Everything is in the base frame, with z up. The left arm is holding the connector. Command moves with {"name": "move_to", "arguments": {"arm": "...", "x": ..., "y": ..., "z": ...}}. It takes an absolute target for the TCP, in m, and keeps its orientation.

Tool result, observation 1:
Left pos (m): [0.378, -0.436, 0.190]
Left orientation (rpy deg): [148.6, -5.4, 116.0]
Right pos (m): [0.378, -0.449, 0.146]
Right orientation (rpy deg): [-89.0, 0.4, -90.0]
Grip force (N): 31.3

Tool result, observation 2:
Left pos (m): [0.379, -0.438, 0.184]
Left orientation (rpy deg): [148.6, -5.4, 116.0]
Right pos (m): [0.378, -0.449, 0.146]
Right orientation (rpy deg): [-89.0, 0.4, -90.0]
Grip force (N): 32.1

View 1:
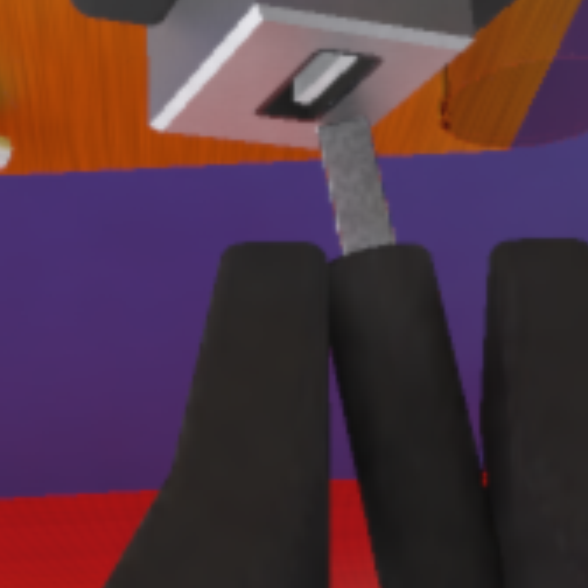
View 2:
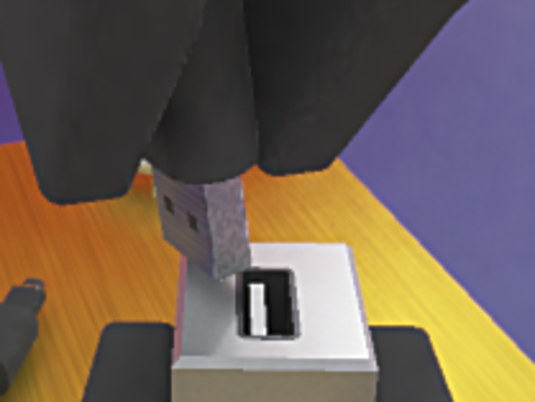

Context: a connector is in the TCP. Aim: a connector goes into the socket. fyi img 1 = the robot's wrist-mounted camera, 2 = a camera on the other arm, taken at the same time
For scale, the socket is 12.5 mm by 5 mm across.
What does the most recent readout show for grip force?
32.1 N
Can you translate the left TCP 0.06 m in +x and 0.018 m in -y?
{"name": "move_to", "arguments": {"arm": "left", "x": 0.439, "y": -0.456, "z": 0.184}}
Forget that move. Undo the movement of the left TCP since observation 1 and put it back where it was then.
{"name": "move_to", "arguments": {"arm": "left", "x": 0.378, "y": -0.436, "z": 0.190}}
